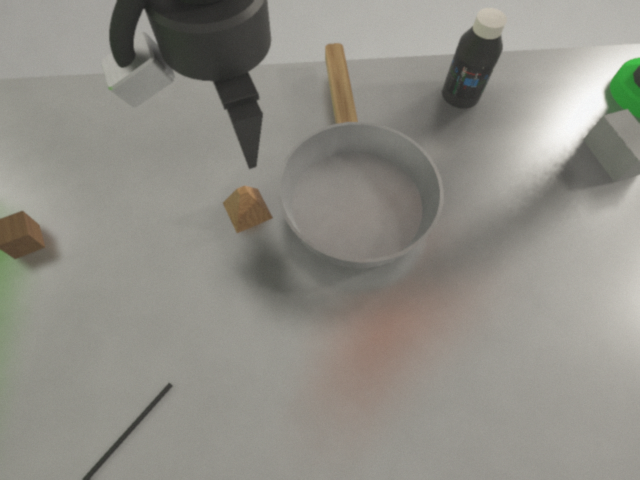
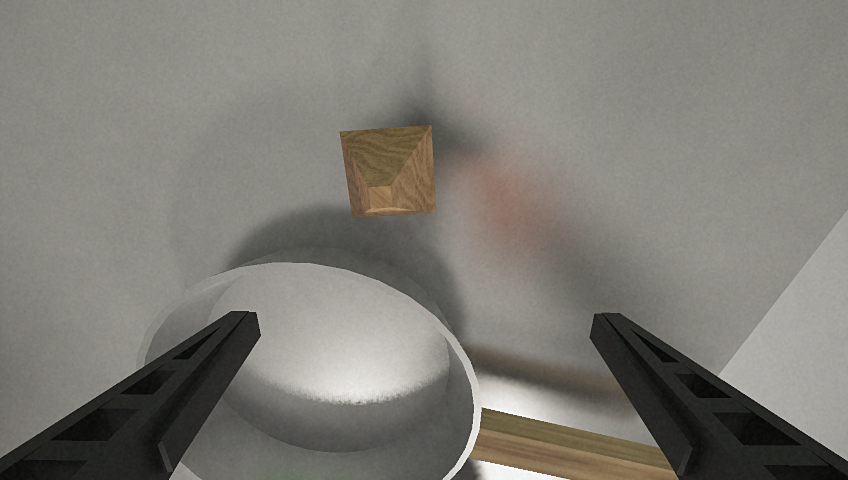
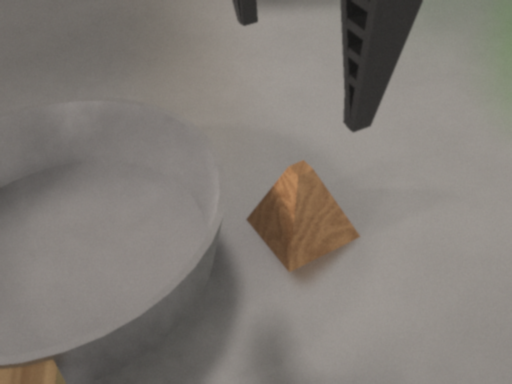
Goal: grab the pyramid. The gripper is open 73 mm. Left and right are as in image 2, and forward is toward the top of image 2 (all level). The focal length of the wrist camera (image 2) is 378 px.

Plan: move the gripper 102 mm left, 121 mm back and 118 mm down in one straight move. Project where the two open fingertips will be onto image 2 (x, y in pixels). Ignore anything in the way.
(206, 373) and (321, 374)

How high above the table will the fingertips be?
-16 mm

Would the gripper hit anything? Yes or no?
Yes
